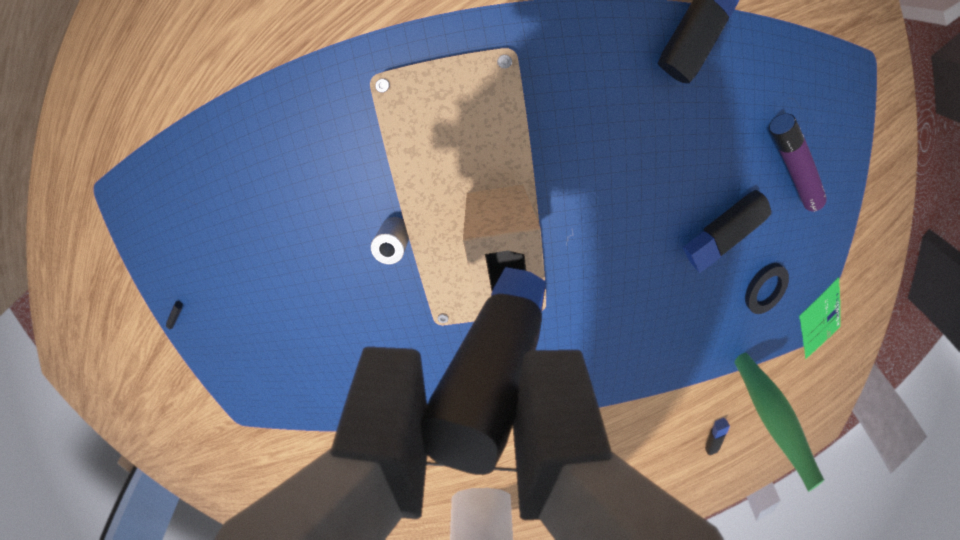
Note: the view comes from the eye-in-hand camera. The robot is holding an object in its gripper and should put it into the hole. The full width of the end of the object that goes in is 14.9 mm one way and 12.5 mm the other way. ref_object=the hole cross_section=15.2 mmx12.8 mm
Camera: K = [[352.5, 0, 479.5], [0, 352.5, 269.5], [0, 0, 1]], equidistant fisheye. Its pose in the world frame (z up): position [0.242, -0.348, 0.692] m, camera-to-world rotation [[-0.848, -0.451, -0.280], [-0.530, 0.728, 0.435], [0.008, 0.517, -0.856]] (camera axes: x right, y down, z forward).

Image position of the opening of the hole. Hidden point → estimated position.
(507, 270)
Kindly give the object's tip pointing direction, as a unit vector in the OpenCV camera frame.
[0.30, -0.43, 0.85]
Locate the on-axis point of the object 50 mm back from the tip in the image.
(471, 417)
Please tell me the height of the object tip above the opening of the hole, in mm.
12.7 mm
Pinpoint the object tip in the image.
(524, 292)
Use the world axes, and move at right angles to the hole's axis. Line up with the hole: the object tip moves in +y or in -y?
+y
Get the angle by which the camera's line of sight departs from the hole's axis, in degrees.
32 degrees
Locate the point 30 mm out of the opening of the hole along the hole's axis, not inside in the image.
(515, 330)
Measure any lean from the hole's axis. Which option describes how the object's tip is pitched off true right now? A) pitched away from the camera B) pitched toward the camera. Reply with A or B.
A
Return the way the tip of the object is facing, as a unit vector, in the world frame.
[-0.30, -0.11, -0.95]
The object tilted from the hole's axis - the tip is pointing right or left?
Right
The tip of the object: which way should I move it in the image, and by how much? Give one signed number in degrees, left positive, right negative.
17°
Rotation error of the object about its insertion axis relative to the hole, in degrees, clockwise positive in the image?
+11
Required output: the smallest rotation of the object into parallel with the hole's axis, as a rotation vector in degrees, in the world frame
[6, -17, 0]
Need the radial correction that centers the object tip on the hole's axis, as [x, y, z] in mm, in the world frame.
[3.6, 2.3, 0.0]
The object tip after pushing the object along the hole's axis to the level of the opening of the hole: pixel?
(519, 270)
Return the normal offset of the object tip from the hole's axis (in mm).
4.2 mm
